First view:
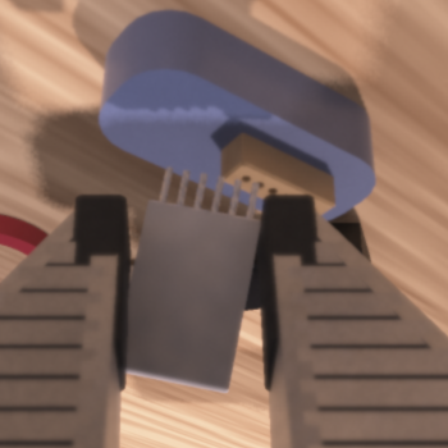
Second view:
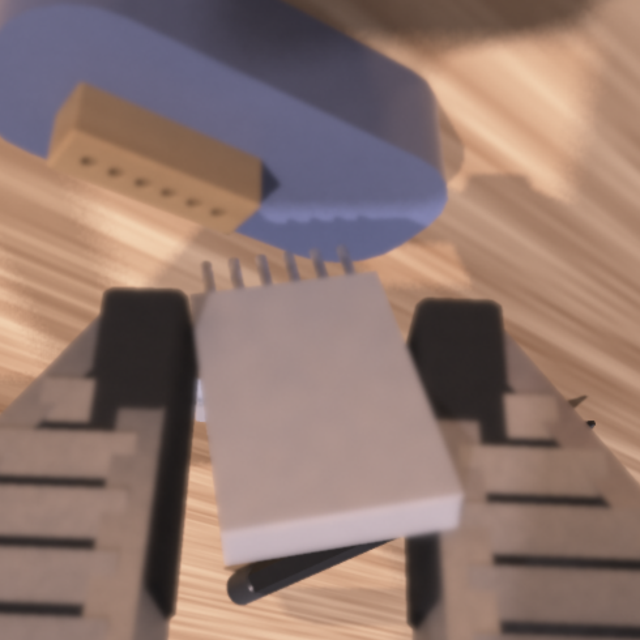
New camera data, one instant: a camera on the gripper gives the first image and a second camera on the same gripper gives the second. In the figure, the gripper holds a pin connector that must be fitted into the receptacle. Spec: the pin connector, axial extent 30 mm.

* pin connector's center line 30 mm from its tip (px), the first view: (170, 379)
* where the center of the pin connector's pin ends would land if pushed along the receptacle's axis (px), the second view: (274, 236)
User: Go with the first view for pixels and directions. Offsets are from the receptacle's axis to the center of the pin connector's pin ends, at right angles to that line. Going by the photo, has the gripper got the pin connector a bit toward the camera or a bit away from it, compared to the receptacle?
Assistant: A bit toward the camera, 7.7 mm.
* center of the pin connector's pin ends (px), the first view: (212, 175)
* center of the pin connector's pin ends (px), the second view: (274, 257)
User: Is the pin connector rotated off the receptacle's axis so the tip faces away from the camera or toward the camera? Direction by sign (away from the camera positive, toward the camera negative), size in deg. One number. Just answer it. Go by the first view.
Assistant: -18
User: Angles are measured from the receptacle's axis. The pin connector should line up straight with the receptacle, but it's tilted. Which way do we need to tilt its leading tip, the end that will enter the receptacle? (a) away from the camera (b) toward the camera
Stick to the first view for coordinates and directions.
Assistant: a
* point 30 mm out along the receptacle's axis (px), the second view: (120, 536)
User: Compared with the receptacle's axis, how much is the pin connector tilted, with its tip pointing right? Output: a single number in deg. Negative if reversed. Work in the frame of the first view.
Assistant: 11
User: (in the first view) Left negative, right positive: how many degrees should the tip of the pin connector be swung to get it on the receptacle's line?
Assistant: -11°
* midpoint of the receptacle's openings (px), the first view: (279, 194)
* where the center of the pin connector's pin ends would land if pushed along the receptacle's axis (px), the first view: (213, 163)
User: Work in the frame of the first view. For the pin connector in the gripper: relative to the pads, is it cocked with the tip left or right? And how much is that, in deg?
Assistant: right, 12°
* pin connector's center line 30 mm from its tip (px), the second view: (344, 529)
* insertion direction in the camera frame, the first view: [0.04, -0.86, 0.51]
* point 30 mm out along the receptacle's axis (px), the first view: (283, 373)
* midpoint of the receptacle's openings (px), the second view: (156, 189)
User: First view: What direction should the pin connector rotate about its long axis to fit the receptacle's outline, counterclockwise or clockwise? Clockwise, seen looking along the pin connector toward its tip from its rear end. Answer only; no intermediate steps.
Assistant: clockwise
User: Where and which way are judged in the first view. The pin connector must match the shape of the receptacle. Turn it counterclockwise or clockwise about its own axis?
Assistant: clockwise
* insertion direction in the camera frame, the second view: [0.00, -0.82, 0.57]
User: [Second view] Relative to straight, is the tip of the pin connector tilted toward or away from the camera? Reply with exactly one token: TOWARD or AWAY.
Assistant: AWAY
